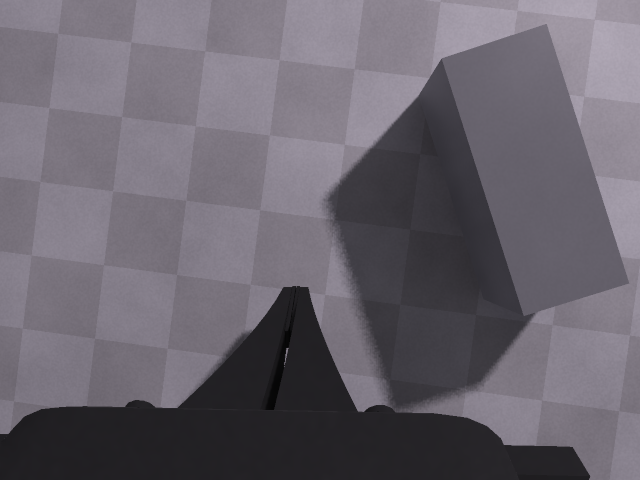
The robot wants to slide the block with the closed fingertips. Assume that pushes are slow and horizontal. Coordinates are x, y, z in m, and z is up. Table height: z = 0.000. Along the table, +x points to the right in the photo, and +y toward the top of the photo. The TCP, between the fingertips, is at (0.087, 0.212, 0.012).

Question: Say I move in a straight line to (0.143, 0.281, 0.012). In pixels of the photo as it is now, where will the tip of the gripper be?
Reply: (492, 53)

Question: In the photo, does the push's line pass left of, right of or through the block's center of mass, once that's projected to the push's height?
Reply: Left of it

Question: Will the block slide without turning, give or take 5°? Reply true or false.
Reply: false
